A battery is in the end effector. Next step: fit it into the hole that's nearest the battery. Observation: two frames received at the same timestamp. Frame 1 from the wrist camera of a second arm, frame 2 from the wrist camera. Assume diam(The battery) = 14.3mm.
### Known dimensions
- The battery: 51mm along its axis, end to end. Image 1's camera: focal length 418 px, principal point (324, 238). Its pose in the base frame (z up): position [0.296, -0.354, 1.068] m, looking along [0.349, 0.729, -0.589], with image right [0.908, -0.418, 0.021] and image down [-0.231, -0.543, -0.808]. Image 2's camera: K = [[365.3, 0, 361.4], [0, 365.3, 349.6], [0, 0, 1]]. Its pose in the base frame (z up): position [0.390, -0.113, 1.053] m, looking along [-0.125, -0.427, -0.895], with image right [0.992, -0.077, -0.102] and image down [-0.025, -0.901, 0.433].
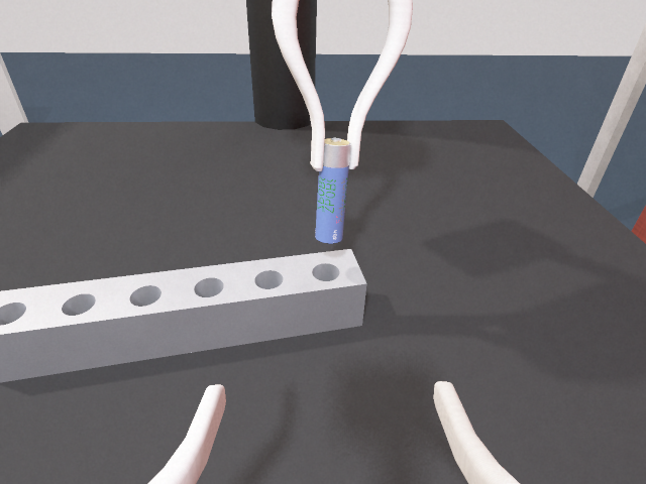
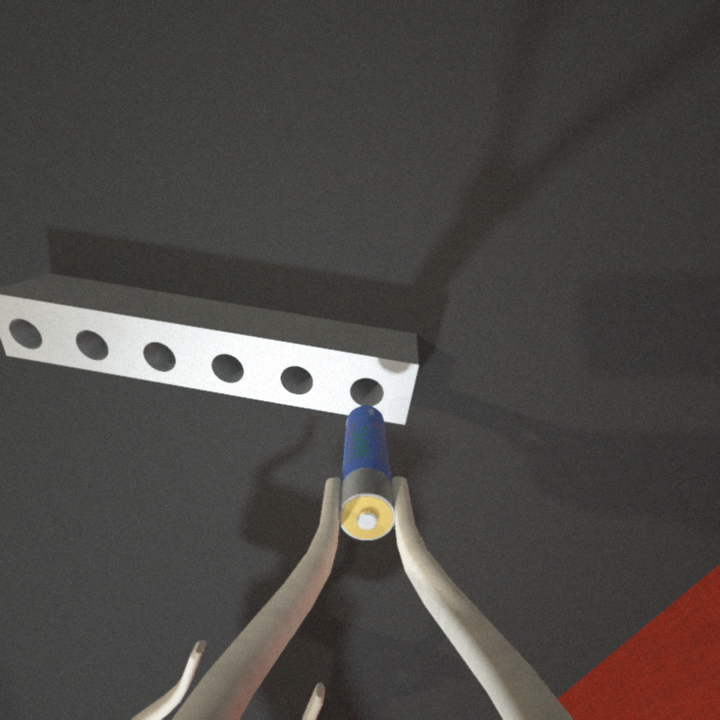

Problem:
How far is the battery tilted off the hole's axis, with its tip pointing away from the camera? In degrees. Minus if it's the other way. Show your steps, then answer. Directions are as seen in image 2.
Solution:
If it were straight, the battery would be seen about 37° from end-on
It's seen about 28° from end-on
Its back end leans 37 - 28 = 9° towards the camera, so its tip points away from the camera
Answer: 9

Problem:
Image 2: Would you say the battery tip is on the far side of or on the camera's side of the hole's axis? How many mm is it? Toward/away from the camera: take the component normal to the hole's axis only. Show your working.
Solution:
Image 2: tip at (365, 421), hole at (366, 392)
Image 1: tip at (328, 237), hole at (325, 272)
Let g be the gap along the axis, d the offset away from image 2's camera, and s the offset to the right in image 2
s ≈ 1.4 mm
In image 2 it looks 11.0 mm out along the axis: 0.54 g + 0.84 d - 0.01 s = 11.0
In image 1 it looks 17.8 mm out along the axis: 0.76 g - 0.63 d + 0.16 s = 17.8
Solving: g = 22.2 mm, d = -1.1 mm
Answer: camera's side, 1.1 mm

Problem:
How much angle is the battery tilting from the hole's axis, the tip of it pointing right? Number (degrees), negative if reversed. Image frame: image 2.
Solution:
-5

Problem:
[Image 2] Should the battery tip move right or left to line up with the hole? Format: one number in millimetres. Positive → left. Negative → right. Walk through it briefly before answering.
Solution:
Tip at (365, 421), hole at (366, 392)
Gap along the axis ≈ 22.2 mm
Pushed straight in, it lands at (370, 390)
Its miss has a component of 3.1 px right
Scale that way ≈ 2.3 px/mm
Offset = 3.1 / 2.3 = 1.3 mm
Answer: 1.3
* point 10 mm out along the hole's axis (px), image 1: (326, 257)
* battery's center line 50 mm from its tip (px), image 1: (335, 141)
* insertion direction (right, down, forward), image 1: [-0.02, 0.81, 0.59]
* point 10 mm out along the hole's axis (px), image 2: (364, 405)
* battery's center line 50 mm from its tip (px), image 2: (367, 518)
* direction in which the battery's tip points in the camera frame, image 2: [0.00, -0.29, 0.96]
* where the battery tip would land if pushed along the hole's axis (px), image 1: (327, 270)

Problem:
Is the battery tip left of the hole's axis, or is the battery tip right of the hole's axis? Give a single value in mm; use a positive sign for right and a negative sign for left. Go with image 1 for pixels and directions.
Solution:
1.0

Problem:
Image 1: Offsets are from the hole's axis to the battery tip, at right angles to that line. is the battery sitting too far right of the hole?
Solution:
yes
